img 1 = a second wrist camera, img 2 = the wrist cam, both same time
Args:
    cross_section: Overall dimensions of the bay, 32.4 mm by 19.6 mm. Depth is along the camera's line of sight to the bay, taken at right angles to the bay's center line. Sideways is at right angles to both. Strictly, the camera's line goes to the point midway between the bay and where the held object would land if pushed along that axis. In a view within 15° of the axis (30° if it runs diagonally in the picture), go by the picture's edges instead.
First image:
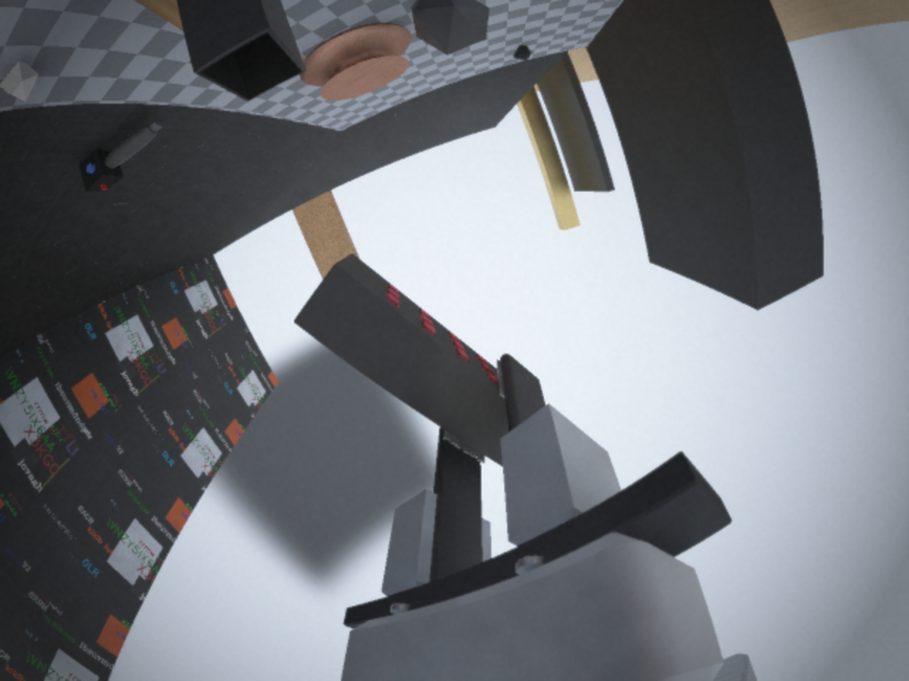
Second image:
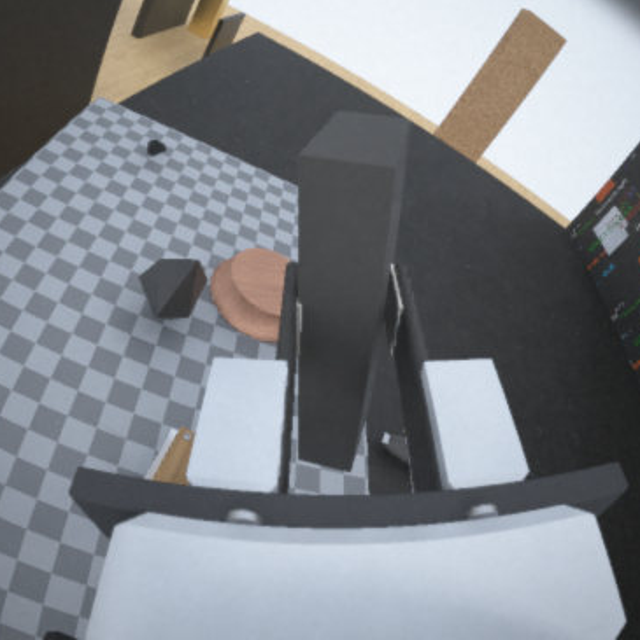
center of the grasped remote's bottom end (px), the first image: (325, 282)
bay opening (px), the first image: (256, 70)
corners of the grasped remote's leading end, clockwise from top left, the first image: (334, 264), (351, 253), (319, 295), (293, 320)
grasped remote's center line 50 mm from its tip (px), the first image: (460, 385)
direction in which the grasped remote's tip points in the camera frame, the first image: [-0.74, -0.59, -0.31]
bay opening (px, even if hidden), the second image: (254, 478)
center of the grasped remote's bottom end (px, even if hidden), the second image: (336, 431)
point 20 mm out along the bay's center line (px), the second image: (272, 465)
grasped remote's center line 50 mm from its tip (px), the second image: (346, 331)
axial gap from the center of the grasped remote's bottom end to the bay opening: 0.0668 m
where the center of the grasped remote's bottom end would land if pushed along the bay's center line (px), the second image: (259, 485)
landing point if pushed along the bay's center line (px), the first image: (243, 75)

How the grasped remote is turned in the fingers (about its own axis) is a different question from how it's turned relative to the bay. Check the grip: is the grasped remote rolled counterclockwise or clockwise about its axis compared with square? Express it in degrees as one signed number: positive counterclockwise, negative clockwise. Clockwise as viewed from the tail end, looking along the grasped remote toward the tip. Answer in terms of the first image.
-16

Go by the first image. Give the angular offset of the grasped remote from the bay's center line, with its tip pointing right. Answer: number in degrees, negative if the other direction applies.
-27

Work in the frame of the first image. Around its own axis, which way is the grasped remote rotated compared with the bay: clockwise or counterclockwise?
clockwise

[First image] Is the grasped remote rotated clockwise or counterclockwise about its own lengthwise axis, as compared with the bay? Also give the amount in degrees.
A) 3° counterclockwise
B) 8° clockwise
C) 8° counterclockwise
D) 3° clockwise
D

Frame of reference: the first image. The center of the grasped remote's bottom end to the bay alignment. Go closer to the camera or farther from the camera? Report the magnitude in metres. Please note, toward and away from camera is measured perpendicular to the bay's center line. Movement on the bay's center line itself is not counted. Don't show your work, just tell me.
farther, 0.0007 m
